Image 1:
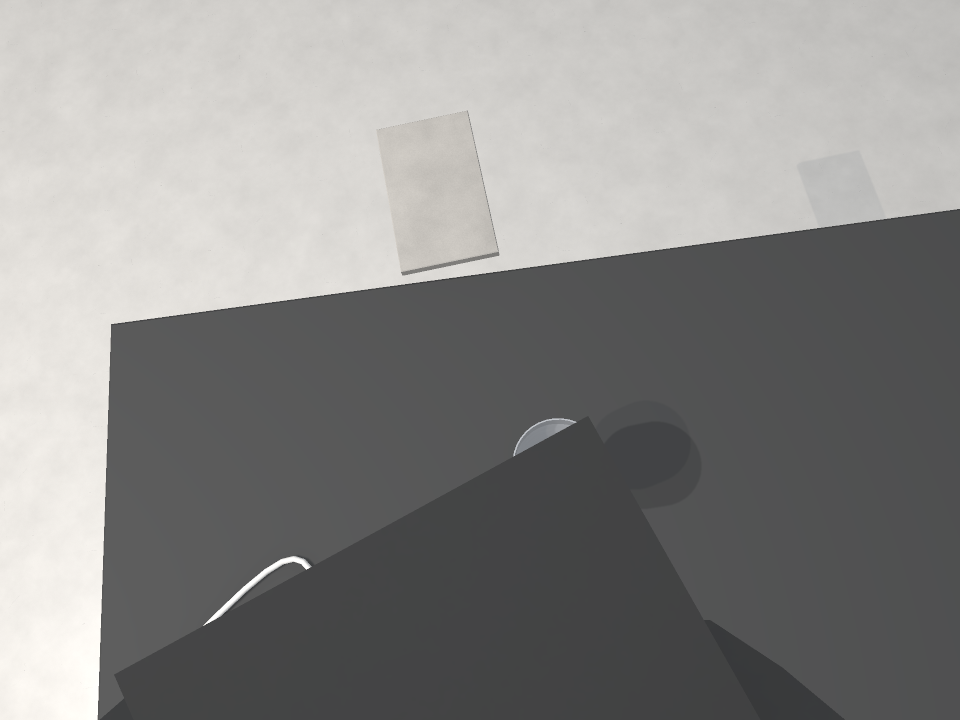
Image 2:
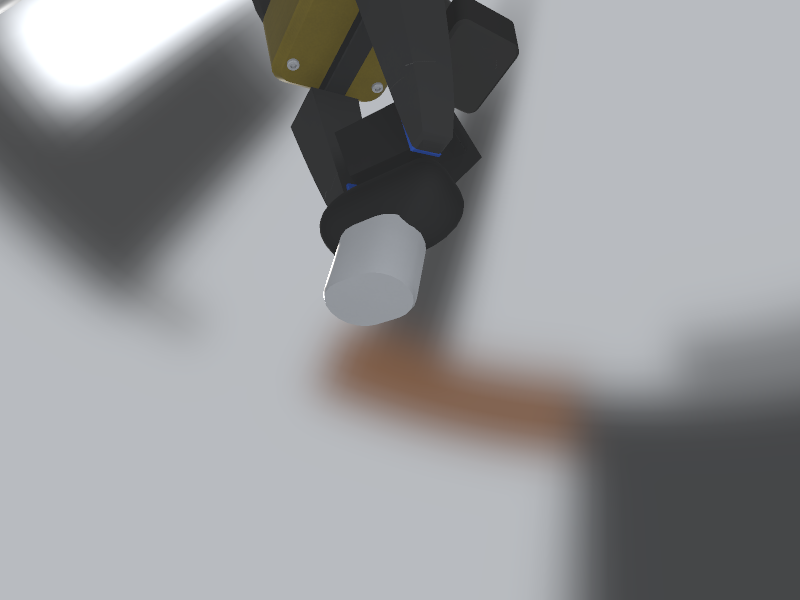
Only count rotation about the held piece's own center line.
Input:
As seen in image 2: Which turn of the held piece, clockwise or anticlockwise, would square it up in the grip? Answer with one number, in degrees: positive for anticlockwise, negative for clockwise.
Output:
28
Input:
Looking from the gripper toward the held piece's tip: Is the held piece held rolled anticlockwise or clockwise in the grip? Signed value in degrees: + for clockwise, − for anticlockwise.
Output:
-28
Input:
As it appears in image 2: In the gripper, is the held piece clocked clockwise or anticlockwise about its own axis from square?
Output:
clockwise
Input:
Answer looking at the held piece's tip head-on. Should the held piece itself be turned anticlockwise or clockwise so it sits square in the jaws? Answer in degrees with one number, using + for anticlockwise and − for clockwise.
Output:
28
